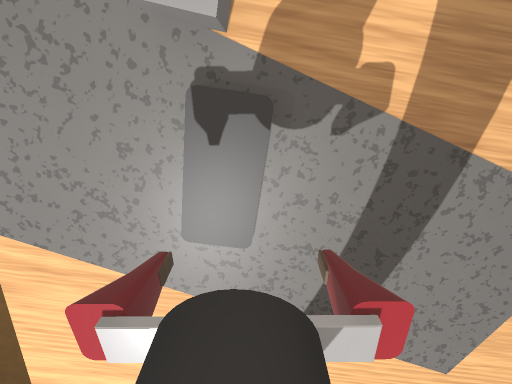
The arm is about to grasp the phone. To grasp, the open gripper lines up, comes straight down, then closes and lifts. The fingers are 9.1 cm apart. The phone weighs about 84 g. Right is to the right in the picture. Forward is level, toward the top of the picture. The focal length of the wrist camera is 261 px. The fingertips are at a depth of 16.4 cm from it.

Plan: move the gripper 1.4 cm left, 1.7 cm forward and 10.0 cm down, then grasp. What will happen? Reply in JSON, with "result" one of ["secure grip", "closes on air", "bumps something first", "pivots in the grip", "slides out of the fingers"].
{"result": "bumps something first"}

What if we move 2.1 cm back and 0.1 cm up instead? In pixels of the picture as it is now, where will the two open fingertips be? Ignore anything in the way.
[176, 285] and [315, 283]

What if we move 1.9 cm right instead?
[203, 257] and [348, 256]

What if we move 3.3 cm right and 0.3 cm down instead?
[225, 254] and [368, 253]

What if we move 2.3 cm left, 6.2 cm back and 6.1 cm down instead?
[176, 270] and [273, 269]

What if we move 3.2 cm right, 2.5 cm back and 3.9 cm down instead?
[230, 252] and [344, 251]

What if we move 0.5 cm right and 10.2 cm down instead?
[208, 192] and [300, 191]

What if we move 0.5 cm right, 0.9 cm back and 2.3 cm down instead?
[190, 247] and [316, 245]

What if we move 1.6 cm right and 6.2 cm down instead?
[213, 211] and [321, 209]
